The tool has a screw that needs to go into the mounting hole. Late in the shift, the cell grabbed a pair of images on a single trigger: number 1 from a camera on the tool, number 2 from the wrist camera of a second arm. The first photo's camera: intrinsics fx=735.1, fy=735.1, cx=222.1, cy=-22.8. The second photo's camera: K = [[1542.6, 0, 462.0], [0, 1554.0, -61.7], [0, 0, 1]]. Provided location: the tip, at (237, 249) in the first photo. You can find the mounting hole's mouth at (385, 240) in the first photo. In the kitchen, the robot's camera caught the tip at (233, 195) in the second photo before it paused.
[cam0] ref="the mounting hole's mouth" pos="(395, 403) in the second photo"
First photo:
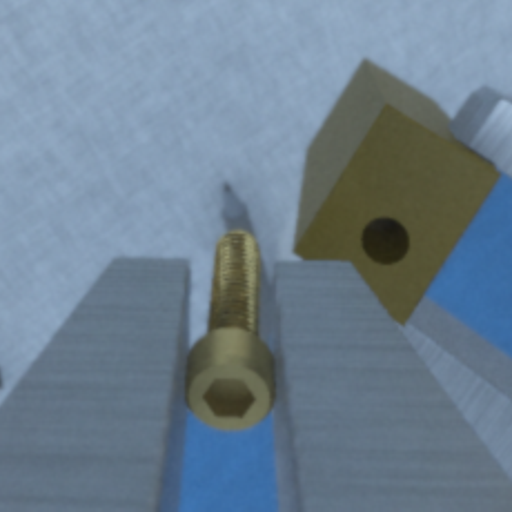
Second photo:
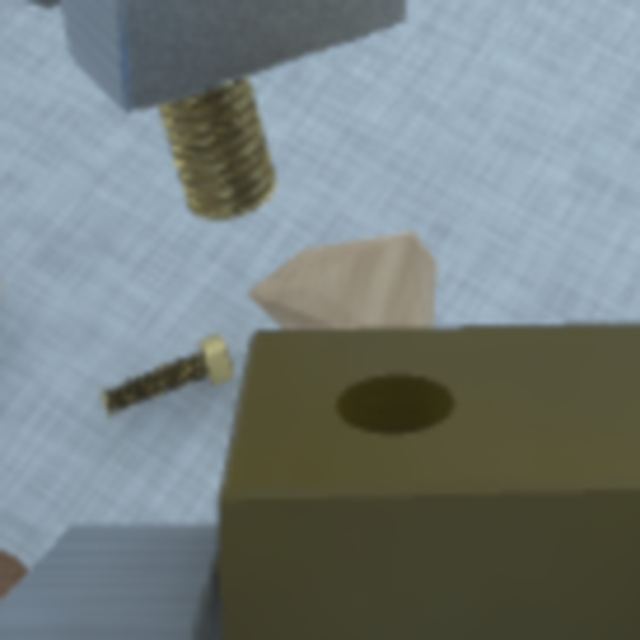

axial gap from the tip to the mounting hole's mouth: 4.7 mm
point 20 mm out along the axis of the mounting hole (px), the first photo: (402, 321)
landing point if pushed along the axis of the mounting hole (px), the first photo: (242, 234)
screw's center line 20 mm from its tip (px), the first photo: (229, 396)

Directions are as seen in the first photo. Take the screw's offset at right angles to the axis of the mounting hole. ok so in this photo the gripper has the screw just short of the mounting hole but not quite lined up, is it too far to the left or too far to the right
too far to the left

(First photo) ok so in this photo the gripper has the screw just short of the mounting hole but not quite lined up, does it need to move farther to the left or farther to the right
farther to the right

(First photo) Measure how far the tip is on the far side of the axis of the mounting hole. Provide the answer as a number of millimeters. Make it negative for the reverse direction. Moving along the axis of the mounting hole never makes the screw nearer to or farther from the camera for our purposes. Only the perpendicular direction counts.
1.1

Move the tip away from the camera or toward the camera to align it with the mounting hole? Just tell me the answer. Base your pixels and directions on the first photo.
toward

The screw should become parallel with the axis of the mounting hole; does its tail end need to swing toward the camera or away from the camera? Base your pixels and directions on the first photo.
toward

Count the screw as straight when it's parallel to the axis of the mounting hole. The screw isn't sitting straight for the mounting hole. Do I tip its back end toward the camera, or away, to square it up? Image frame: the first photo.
Toward
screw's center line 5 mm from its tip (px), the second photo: (210, 113)
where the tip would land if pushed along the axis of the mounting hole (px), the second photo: (236, 278)

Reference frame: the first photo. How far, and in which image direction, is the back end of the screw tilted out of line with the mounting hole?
6° to the right

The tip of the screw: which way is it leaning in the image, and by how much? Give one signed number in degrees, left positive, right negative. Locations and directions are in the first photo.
6°
